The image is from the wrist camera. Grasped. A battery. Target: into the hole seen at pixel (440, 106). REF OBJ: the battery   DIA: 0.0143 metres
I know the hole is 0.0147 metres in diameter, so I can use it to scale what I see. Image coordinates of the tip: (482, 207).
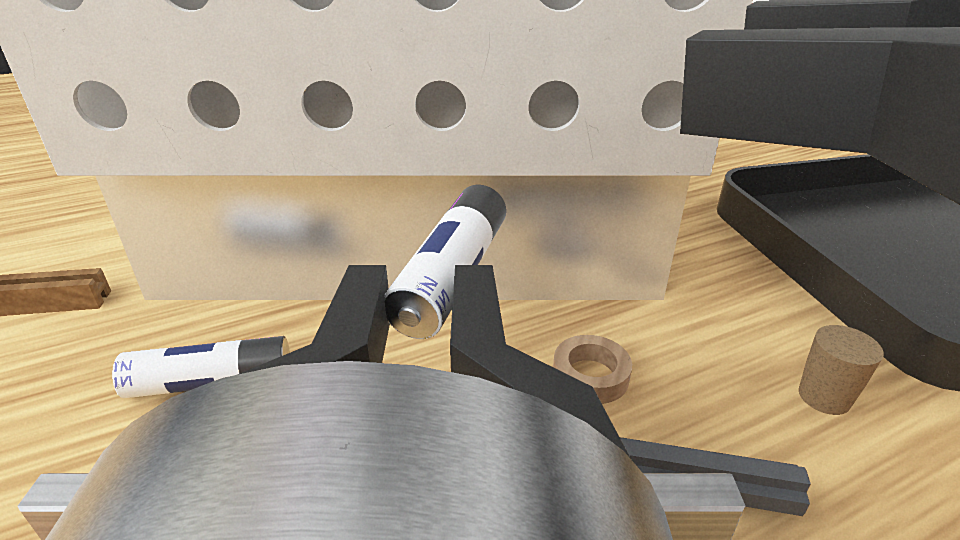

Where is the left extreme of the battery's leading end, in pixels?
(458, 201)
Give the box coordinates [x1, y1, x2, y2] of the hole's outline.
[415, 80, 465, 130]
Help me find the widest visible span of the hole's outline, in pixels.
52
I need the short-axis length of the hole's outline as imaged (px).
49
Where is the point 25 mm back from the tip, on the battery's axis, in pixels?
(451, 253)
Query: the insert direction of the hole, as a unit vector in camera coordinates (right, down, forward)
[0.00, -0.56, 0.83]
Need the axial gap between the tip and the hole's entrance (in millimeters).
19.3
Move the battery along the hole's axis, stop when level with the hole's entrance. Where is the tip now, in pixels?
(482, 177)
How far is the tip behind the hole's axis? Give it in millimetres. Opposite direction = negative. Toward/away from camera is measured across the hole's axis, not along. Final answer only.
21.4
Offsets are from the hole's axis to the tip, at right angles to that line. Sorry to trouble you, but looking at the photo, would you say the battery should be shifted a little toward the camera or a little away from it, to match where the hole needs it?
toward
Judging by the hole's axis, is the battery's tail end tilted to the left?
yes
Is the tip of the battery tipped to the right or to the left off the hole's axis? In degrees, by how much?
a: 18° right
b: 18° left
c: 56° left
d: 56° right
a
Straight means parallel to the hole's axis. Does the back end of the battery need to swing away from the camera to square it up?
No
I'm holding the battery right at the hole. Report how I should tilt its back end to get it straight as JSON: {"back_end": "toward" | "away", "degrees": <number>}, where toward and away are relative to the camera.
{"back_end": "toward", "degrees": 3}
